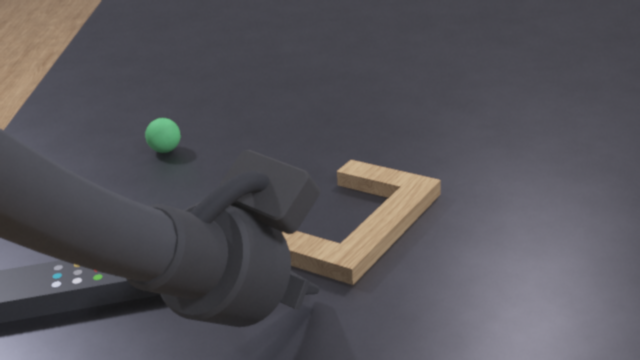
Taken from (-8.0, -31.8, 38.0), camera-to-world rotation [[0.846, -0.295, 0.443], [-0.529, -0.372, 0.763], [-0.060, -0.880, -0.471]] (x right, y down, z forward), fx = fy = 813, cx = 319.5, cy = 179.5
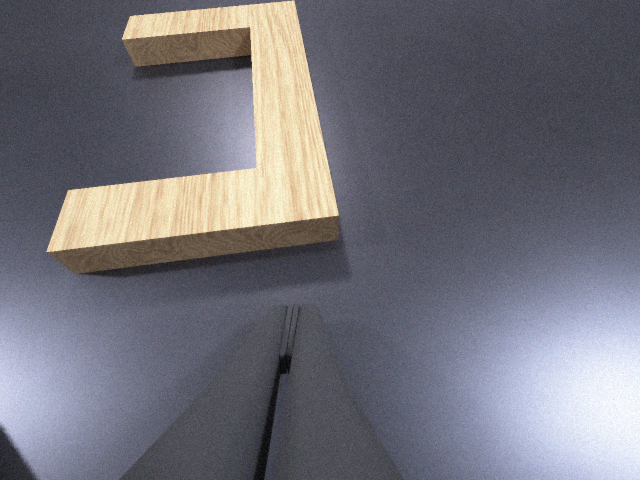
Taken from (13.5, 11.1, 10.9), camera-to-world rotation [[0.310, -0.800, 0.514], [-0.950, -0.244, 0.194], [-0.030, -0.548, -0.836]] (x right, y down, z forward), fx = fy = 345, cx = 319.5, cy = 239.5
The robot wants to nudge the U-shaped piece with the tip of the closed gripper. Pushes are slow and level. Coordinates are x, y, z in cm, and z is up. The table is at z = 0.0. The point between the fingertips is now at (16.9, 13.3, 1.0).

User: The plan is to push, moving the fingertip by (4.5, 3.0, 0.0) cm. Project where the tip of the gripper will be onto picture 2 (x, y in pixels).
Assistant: (261, 184)

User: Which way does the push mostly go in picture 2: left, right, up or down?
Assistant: up

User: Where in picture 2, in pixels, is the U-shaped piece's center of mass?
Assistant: (237, 100)

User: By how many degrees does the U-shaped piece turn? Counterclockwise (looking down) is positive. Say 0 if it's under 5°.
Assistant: 0
